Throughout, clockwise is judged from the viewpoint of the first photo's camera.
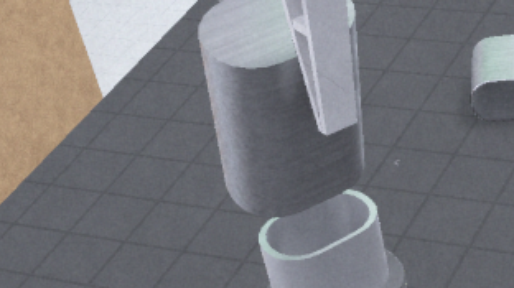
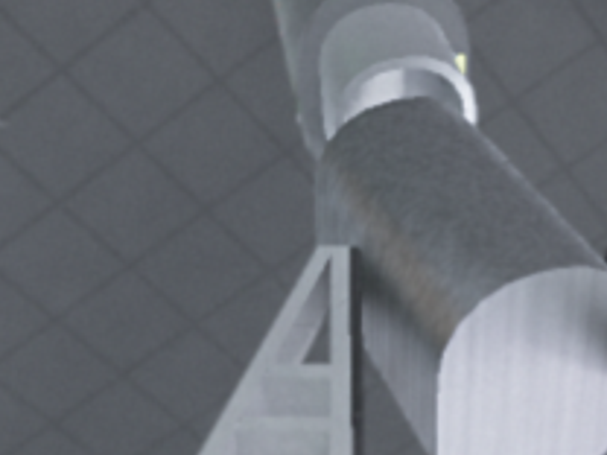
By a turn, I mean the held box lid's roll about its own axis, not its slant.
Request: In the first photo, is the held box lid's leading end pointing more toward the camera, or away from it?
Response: Away
